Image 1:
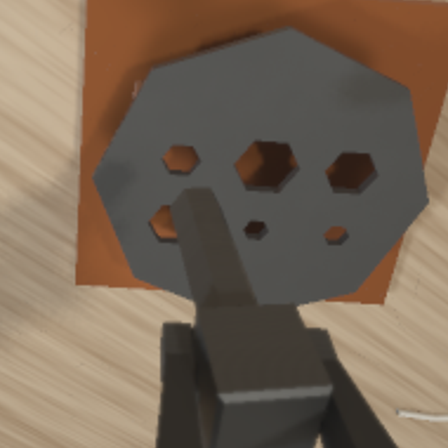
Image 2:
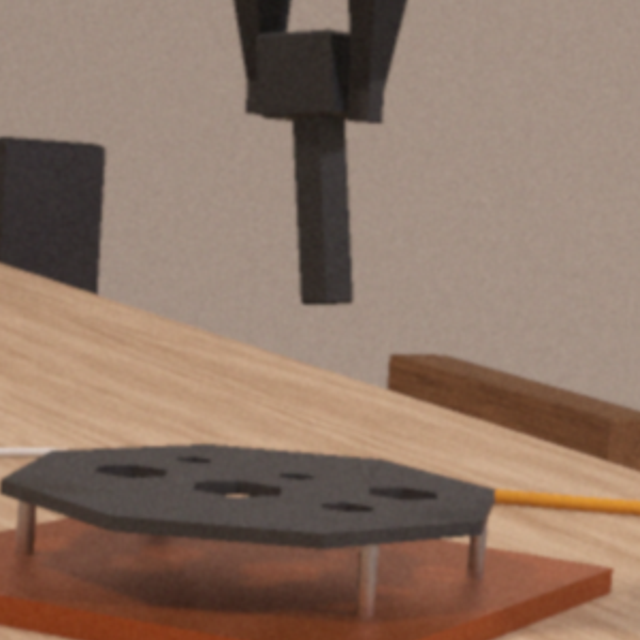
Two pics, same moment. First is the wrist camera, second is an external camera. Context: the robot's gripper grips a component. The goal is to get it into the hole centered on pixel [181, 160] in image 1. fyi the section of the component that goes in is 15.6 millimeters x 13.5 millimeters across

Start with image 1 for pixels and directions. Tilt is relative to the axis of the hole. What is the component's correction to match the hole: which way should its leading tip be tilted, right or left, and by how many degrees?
Right, 8 degrees
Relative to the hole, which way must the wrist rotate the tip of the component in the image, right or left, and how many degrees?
Right, 8 degrees
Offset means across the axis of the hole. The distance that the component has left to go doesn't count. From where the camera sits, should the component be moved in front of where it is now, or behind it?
behind
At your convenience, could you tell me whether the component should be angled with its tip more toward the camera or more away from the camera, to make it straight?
Away
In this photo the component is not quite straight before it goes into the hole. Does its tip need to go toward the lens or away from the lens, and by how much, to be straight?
Away from the lens, 3°
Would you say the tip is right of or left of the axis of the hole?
Right
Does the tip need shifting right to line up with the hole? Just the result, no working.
No
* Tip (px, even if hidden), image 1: (194, 205)
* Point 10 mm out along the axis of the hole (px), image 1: (182, 174)
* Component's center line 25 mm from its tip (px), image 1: (213, 264)
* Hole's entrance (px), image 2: (348, 506)
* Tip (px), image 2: (327, 304)
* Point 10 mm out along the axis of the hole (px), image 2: (350, 470)
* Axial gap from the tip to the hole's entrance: 56.3 mm
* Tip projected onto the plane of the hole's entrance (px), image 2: (312, 515)
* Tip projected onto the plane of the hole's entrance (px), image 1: (186, 118)
